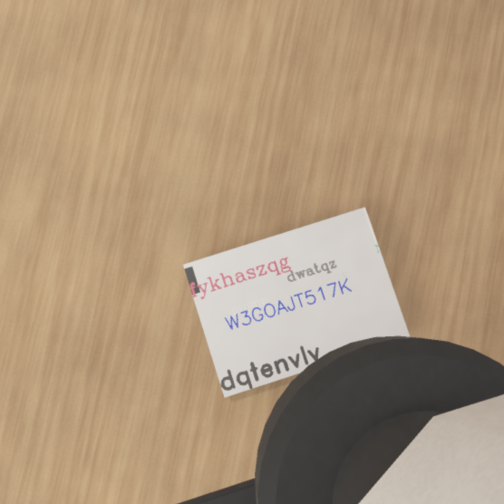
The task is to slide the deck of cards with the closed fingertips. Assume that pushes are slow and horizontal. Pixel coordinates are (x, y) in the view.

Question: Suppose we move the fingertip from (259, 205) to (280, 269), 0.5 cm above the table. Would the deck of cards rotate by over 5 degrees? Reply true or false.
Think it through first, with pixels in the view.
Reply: In the view, it goes mostly down.
The center of mass is at (293, 301).
The push's line passes through the center of mass.
Pushing down, through the center of mass, slides it with almost no turn.
Answer: false
